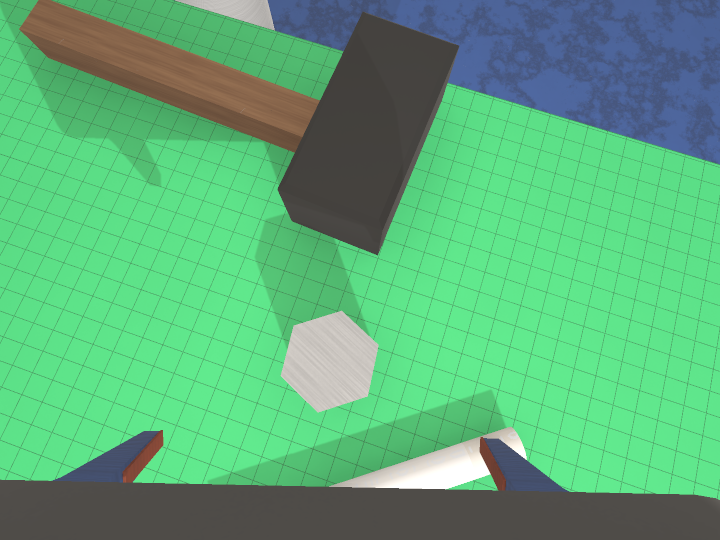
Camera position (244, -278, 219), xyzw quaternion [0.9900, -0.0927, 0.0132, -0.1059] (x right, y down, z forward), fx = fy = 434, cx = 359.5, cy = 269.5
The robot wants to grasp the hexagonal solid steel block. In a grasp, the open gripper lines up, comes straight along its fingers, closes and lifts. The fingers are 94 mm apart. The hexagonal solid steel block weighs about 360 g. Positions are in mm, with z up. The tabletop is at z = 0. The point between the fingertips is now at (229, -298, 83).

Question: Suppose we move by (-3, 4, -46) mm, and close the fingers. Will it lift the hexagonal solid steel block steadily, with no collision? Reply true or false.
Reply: false
